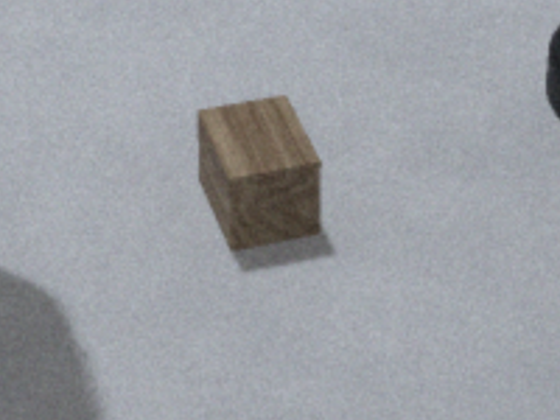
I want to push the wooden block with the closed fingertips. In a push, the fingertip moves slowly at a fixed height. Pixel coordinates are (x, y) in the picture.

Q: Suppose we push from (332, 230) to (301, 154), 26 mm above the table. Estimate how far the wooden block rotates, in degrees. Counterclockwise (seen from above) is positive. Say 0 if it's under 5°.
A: 25
